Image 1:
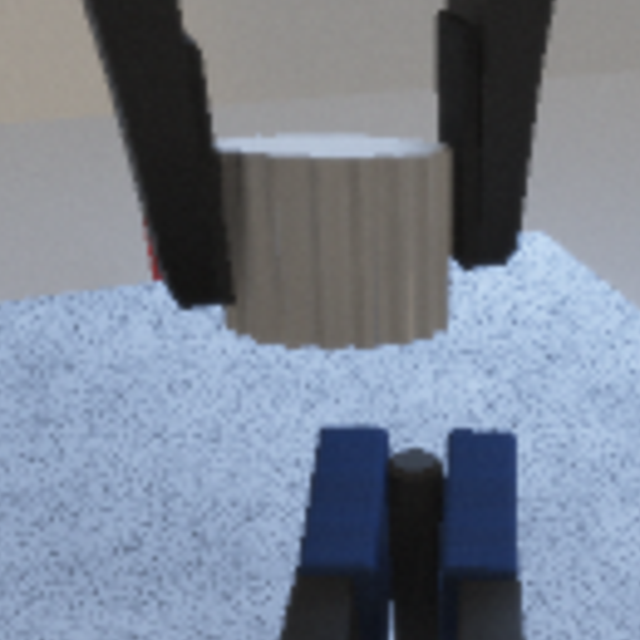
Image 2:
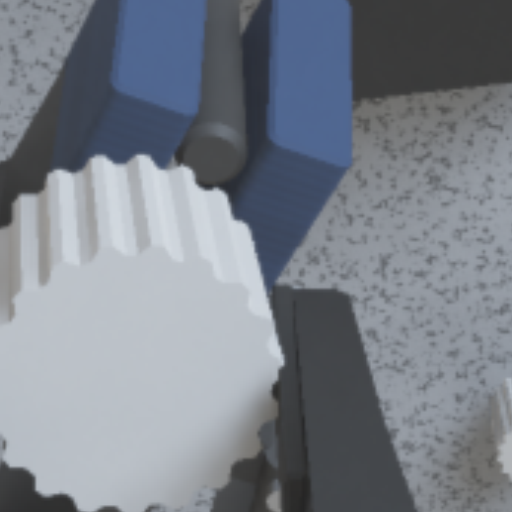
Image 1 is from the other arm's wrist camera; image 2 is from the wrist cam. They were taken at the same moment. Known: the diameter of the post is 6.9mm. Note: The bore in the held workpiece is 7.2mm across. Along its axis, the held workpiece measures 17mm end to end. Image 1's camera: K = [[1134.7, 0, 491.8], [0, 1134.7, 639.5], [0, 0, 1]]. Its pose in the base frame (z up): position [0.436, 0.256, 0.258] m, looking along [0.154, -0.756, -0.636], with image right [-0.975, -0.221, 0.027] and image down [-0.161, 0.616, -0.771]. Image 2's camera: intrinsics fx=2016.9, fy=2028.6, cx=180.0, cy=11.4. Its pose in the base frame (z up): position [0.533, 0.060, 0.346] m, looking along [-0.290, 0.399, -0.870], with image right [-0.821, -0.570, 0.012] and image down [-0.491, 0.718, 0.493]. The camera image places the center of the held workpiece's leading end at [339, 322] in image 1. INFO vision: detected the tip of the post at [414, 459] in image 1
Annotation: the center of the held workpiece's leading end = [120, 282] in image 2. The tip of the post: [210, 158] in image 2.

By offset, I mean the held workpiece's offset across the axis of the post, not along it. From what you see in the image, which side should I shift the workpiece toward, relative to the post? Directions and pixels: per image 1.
The right

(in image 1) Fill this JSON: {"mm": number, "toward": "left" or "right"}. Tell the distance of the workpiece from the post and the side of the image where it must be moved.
{"mm": 8, "toward": "right"}
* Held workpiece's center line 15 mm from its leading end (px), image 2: [130, 369]
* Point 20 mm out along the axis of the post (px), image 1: [408, 296]

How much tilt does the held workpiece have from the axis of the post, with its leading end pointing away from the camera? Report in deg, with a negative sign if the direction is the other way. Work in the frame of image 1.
-11

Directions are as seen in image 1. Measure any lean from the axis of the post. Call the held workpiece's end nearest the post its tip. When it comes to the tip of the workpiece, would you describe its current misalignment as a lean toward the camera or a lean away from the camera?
Toward
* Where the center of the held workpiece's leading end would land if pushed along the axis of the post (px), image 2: [125, 162]
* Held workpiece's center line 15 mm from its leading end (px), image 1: [332, 170]
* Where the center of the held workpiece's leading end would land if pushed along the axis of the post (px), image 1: [350, 473]

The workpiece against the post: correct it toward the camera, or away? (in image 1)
away

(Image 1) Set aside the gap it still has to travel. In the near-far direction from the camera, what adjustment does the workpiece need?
Move it farther from the camera.
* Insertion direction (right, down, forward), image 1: [-0.01, 0.77, 0.64]
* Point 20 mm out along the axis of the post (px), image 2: [214, 289]
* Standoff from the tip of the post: 18 mm

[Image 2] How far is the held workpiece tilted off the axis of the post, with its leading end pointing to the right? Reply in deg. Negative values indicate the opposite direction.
-5

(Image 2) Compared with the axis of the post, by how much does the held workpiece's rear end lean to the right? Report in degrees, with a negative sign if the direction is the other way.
5

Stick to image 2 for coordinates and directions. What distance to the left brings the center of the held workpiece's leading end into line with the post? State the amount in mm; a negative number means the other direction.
-8
